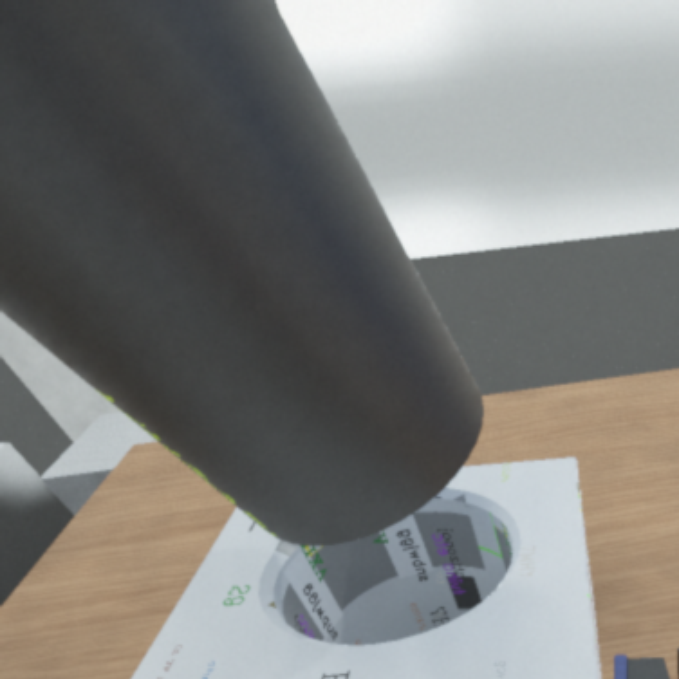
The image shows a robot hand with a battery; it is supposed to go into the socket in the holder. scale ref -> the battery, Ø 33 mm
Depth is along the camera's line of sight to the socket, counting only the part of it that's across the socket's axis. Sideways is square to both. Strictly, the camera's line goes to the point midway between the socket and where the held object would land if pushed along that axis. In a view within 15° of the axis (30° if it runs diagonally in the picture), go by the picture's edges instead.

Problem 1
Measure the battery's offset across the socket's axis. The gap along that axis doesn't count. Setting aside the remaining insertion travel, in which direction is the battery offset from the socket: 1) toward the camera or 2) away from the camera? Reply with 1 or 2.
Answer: 2

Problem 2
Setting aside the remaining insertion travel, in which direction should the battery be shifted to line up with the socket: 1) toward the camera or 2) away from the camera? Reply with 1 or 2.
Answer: 1

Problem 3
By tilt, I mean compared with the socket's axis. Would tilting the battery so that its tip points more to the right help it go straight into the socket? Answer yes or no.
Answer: no

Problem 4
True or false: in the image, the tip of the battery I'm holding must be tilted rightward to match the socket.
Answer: False

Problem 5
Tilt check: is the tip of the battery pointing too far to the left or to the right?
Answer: right

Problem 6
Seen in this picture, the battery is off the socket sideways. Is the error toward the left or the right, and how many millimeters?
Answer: Toward the right, 2.2 mm

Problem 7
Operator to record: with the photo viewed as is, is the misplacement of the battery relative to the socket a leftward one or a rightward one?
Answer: Rightward

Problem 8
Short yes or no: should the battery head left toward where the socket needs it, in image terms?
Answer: Yes

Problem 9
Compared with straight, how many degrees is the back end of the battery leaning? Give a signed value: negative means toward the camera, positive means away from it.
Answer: -8°

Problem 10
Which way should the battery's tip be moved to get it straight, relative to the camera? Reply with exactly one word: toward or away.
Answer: toward

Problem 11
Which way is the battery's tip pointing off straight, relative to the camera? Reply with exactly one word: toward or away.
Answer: away
